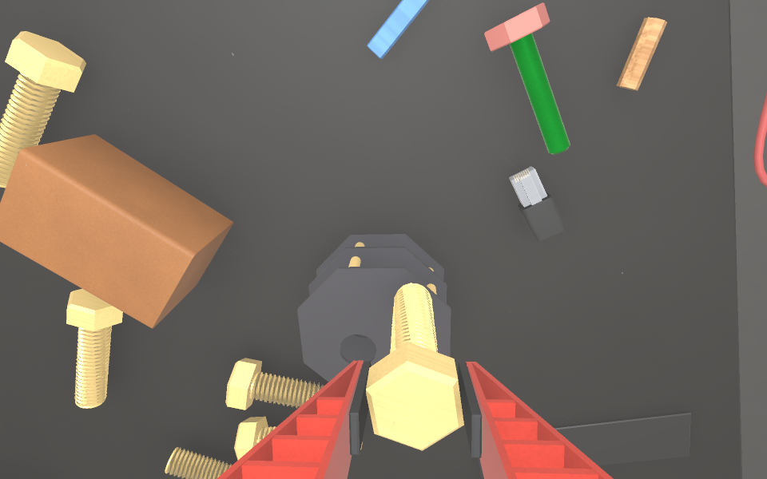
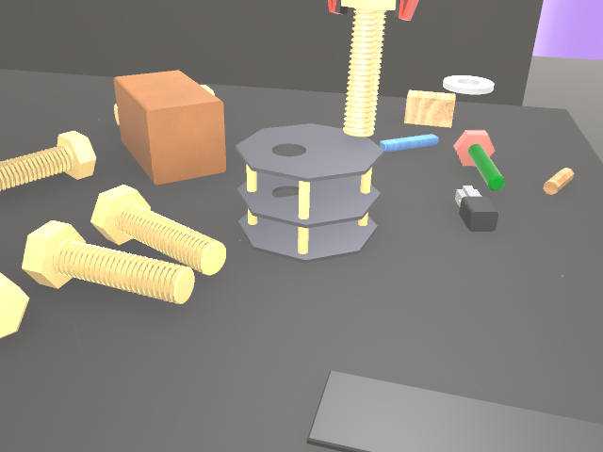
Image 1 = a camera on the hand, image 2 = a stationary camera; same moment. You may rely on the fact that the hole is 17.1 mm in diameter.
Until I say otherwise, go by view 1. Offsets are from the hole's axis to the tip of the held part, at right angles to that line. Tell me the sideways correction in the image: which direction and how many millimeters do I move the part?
Left, 22 mm
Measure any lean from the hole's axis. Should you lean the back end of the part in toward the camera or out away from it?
away
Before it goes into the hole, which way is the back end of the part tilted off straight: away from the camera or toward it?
The back end is tilted 4° toward the camera.
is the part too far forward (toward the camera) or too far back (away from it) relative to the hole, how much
too far forward, 31 mm
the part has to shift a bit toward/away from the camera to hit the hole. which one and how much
away, 31 mm
